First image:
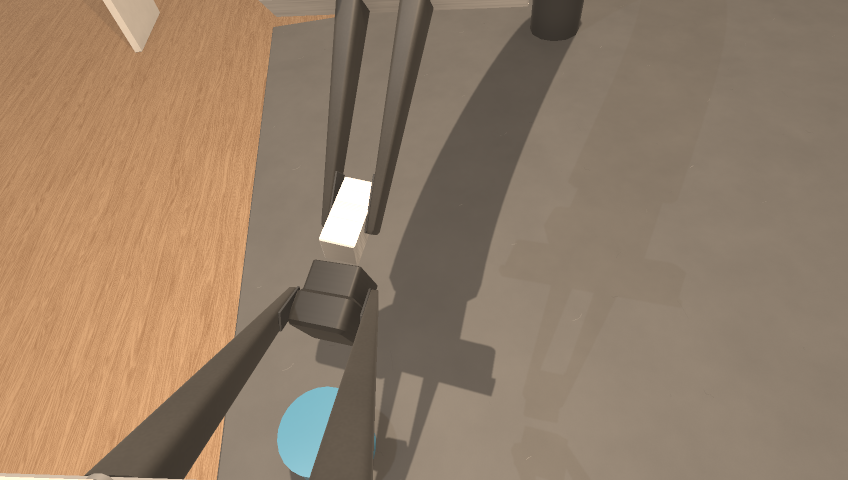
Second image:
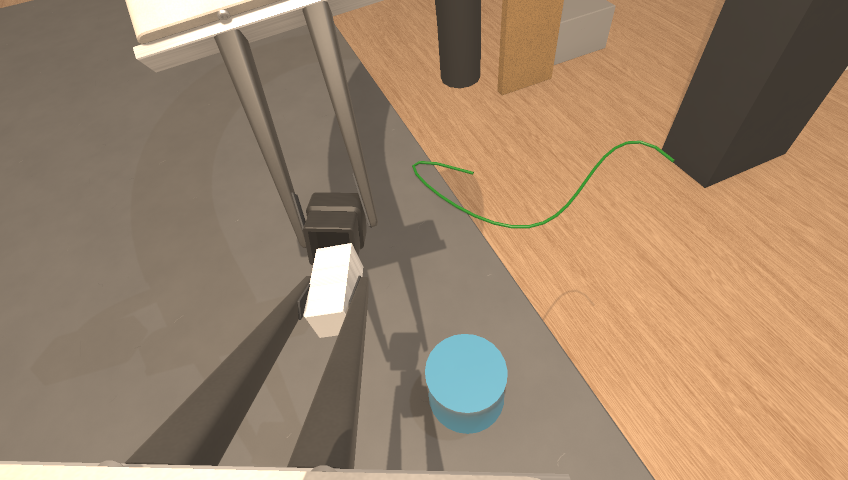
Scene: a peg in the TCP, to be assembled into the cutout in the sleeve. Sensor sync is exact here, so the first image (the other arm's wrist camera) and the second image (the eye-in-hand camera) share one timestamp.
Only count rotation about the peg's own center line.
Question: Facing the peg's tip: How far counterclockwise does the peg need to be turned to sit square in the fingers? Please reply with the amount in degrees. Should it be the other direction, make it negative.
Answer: 13.3

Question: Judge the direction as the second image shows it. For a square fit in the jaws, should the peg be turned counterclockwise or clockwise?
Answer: clockwise
